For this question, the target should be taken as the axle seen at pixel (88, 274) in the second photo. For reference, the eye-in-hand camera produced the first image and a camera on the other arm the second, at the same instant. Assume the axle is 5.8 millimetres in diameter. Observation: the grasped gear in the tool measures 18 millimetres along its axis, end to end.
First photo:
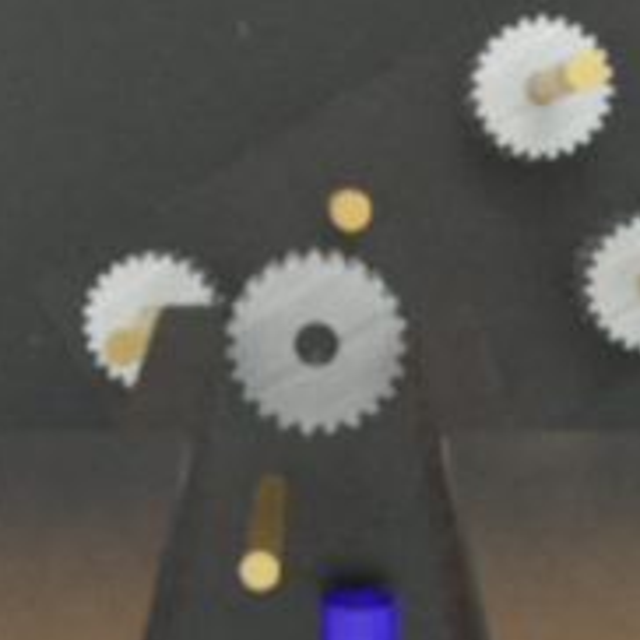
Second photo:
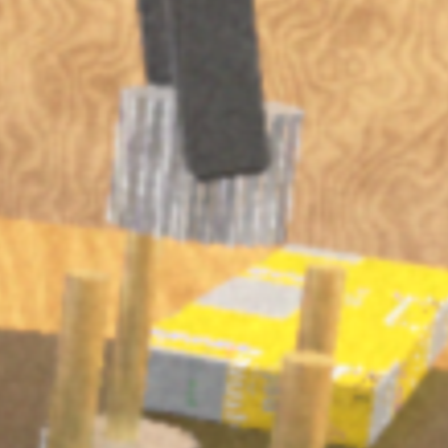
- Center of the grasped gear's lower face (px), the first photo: (316, 330)
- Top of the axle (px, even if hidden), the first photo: (486, 438)
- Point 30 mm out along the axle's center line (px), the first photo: (515, 482)
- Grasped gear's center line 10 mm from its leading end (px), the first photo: (316, 337)
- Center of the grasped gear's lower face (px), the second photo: (196, 228)
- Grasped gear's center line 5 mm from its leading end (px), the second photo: (201, 193)
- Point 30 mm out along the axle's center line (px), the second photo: (115, 31)
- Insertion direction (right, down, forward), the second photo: [-0.13, 0.96, 0.24]
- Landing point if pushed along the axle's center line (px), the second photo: (194, 247)
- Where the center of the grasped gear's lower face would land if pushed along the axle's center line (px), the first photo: (316, 328)
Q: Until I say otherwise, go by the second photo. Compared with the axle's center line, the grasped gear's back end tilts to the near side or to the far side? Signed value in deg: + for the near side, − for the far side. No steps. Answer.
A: 0.0
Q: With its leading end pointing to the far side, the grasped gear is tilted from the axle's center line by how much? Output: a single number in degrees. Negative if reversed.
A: 0.0
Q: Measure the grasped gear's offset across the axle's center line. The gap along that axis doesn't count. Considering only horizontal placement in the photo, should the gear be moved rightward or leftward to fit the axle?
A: It should be moved leftward.
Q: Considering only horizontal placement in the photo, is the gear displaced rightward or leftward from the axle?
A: It's displaced rightward.
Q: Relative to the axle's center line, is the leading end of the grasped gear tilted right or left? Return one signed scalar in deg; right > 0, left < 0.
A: 0.0
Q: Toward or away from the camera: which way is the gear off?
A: Away from the camera
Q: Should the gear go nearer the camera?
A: Yes
